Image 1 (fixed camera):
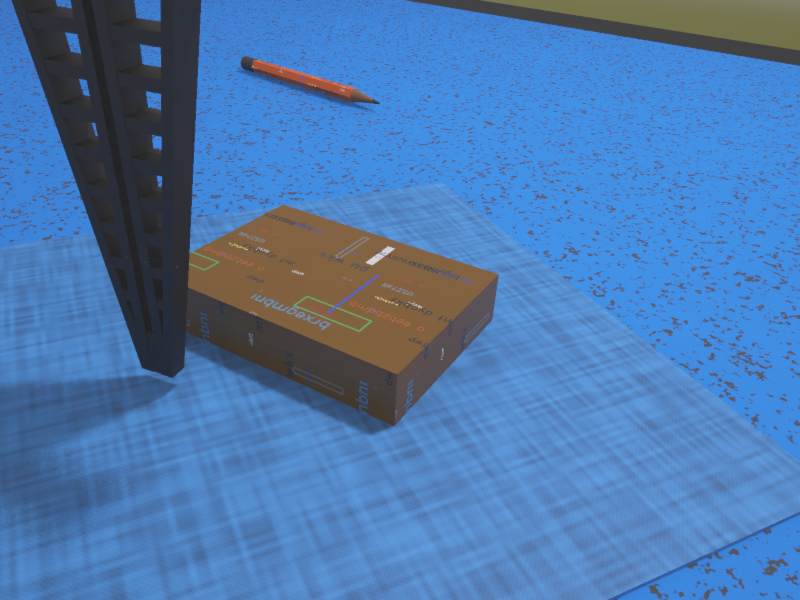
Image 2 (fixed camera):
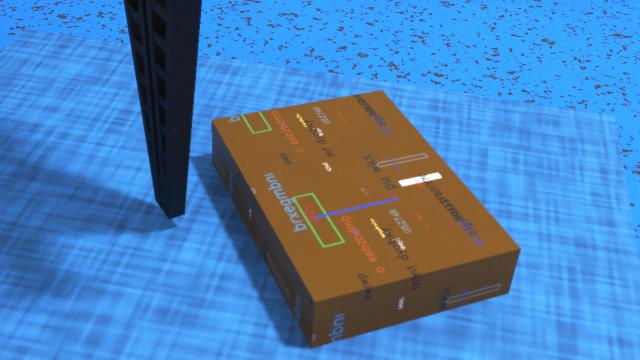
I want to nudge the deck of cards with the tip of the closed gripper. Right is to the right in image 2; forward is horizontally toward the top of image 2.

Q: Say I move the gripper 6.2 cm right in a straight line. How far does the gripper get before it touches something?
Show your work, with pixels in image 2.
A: Path of the gripper's tip: (169, 207) to (352, 216)
Height above the table: 0.6 cm to 0.6 cm
After 2.2 cm, a finger hits the deck of cards at (253, 190).
Answer: About 2.2 cm
